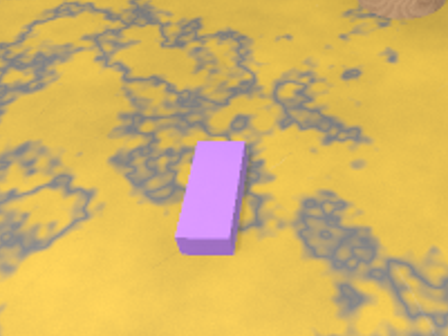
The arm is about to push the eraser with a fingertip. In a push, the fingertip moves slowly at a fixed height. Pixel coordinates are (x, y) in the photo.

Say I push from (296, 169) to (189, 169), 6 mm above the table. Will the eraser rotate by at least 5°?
Yes

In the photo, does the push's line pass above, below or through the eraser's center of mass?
Above it

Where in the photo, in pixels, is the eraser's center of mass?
(214, 195)
